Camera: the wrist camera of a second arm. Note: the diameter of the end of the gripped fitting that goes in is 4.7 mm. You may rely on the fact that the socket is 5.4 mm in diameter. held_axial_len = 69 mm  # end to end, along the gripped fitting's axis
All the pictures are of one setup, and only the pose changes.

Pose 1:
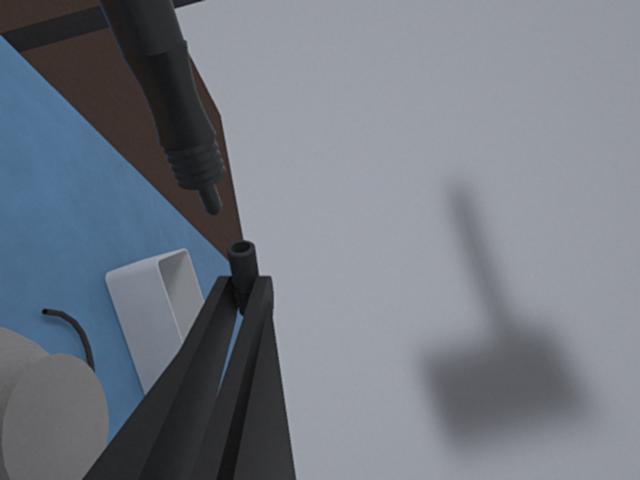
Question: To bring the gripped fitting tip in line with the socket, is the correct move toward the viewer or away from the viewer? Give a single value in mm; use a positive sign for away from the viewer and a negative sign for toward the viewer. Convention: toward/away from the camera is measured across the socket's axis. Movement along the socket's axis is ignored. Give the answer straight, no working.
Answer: -5.7
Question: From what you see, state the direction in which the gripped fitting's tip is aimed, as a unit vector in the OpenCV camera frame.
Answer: [0.11, 0.73, 0.67]

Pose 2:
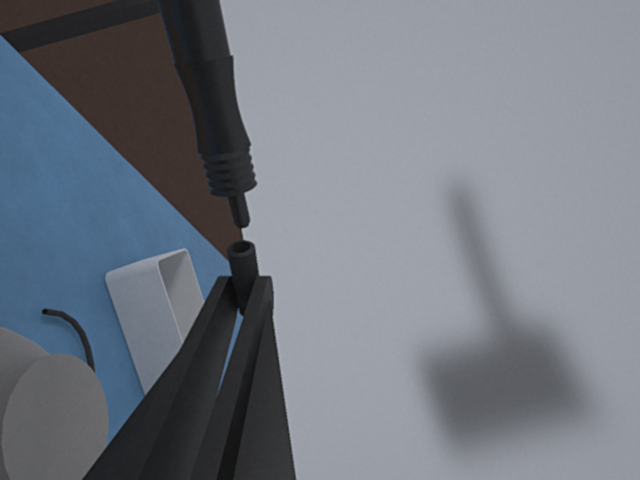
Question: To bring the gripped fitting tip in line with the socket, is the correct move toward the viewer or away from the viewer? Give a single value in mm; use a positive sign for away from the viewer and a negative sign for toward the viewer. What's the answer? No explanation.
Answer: -2.5
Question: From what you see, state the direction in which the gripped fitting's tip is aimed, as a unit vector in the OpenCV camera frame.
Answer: [0.11, 0.86, 0.50]

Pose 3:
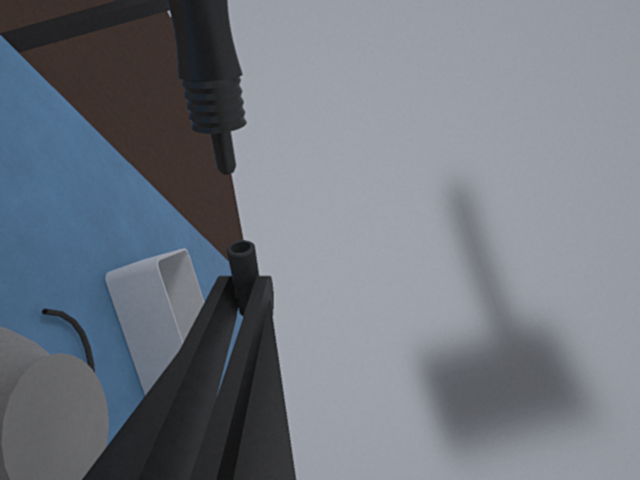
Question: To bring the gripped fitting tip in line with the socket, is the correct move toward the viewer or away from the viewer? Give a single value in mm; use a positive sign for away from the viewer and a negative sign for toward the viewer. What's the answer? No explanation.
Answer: 0.0
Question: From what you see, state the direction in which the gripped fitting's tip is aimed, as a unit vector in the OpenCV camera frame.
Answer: [0.02, 0.82, 0.57]

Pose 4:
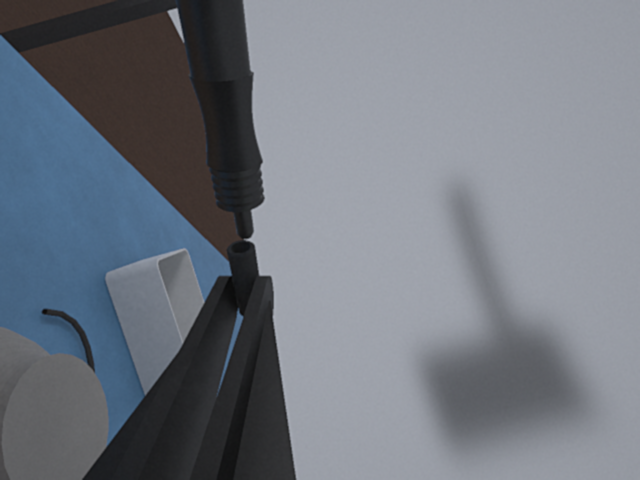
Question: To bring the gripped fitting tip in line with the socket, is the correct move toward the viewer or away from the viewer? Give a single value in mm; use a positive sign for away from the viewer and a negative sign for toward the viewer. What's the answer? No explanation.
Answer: -0.6
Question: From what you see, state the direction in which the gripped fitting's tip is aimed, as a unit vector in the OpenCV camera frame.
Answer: [0.01, 0.80, 0.60]

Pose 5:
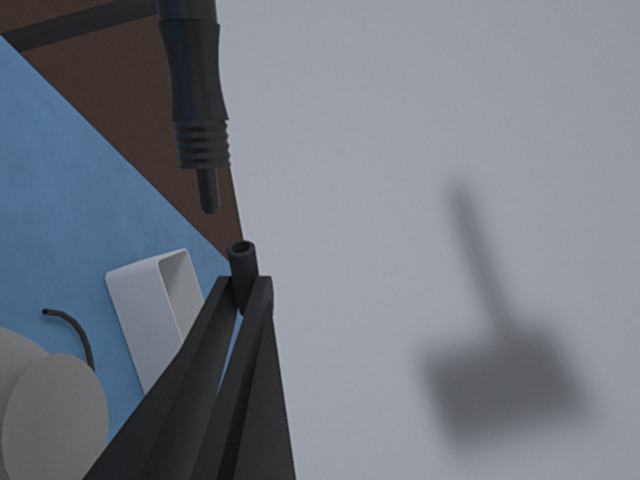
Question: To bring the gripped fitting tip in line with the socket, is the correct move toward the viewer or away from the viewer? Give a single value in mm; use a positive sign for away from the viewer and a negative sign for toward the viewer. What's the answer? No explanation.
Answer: 1.4
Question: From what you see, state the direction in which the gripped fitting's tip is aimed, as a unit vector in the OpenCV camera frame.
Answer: [0.03, 0.95, 0.30]
